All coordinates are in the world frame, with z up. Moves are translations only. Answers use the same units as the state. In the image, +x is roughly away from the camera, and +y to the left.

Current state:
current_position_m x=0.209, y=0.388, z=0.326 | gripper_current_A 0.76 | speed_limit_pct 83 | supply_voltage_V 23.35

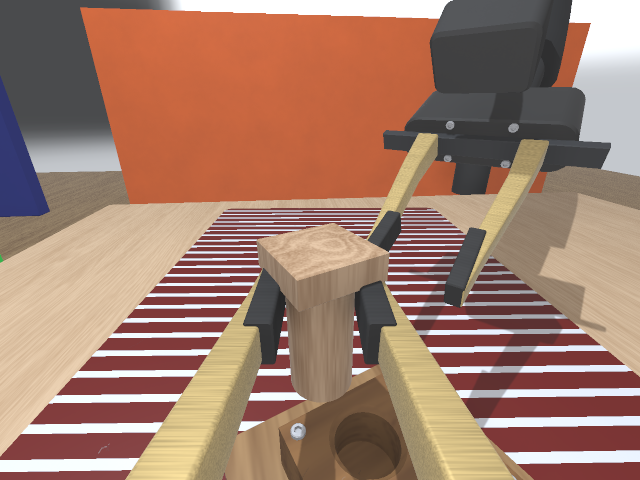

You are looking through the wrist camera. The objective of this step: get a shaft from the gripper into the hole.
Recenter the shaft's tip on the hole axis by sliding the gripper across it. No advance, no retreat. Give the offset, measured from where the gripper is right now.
x=-0.005, y=-0.018, z=0.000
